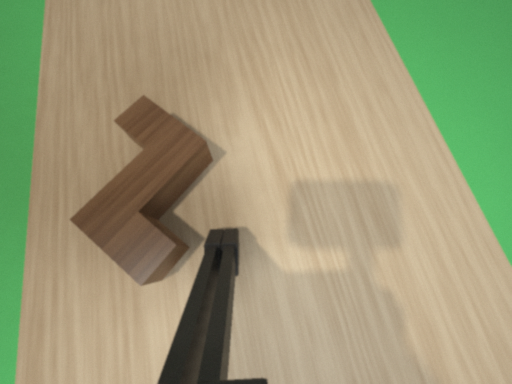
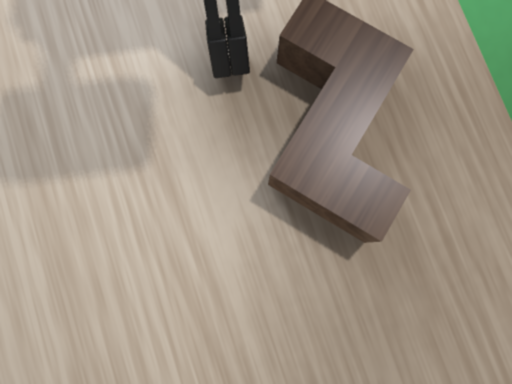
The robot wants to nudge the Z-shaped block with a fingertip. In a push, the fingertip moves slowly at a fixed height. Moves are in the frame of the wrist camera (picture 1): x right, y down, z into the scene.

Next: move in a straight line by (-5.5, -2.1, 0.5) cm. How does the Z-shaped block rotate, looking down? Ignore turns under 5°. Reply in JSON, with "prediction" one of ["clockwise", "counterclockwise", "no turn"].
{"prediction": "clockwise"}
